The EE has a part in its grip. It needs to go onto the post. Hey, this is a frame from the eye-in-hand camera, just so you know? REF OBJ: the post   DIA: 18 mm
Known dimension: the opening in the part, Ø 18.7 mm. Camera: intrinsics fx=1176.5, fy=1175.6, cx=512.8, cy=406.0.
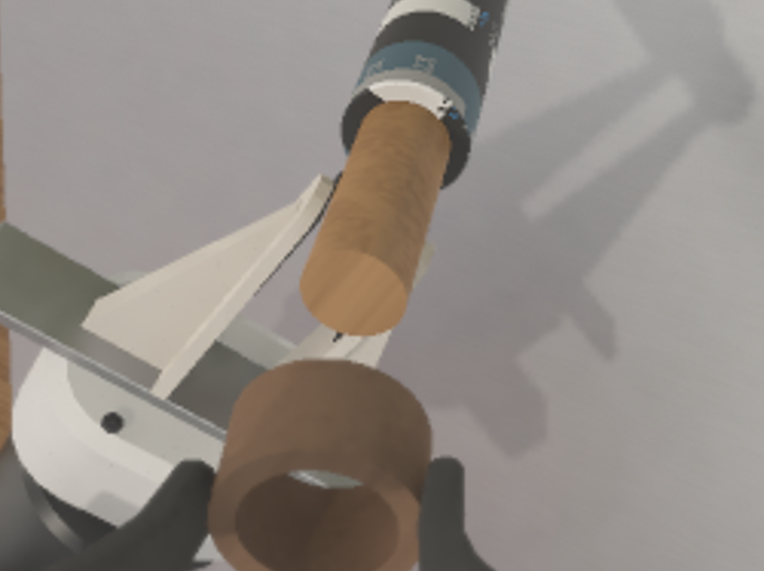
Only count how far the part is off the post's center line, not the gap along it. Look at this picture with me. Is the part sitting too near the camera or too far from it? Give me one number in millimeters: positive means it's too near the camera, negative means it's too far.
+19.8 mm

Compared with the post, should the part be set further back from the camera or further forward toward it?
Further back

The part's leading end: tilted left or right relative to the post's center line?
left

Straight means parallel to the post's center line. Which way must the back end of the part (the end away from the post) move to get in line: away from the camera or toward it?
Away from the camera

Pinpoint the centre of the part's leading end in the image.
(332, 434)

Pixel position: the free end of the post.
(353, 294)

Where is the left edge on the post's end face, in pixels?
(300, 277)

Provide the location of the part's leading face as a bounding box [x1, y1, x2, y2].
[231, 356, 432, 504]

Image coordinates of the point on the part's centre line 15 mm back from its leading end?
(318, 522)

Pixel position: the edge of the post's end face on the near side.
(366, 254)

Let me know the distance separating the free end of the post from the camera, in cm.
19.8 cm

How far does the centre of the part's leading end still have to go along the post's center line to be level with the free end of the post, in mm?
50.0 mm

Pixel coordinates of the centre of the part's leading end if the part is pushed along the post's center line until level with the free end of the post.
(403, 209)
